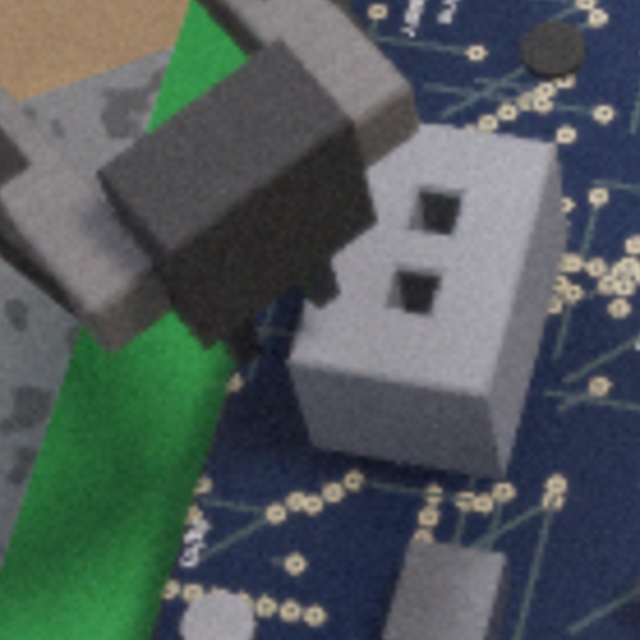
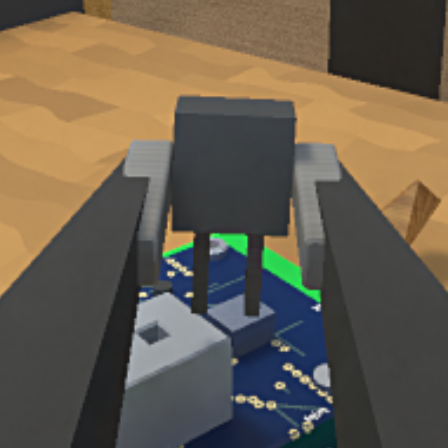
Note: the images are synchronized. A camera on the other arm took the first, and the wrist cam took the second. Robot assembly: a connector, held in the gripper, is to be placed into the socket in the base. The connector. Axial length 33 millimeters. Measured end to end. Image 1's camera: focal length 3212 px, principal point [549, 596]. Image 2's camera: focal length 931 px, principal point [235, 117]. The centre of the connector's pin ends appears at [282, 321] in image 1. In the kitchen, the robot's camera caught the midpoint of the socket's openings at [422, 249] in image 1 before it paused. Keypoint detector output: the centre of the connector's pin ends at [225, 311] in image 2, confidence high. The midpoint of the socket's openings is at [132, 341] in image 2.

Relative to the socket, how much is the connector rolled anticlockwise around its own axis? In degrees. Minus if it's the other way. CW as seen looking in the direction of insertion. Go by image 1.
-38
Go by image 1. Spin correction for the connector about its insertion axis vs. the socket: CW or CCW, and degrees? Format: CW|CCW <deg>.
CCW 38
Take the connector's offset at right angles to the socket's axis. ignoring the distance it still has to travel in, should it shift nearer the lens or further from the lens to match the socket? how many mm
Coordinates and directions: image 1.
further from the lens, 6.5 mm
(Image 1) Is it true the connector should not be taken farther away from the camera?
No
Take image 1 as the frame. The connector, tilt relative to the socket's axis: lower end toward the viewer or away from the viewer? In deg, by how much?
Away, 7 deg
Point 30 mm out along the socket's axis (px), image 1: [378, 46]
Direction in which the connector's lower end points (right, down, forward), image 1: [0.05, 0.31, 0.95]
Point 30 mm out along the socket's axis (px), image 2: [122, 164]
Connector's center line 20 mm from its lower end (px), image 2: [231, 188]
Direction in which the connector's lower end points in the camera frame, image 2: [-0.05, 0.96, 0.27]
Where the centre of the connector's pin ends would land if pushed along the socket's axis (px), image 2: [225, 339]
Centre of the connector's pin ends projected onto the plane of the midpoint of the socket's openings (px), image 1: [291, 351]
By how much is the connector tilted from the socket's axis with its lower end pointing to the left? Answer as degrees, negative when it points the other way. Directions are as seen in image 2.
+4
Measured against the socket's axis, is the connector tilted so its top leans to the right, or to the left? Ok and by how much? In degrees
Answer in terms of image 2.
Right, 4 deg
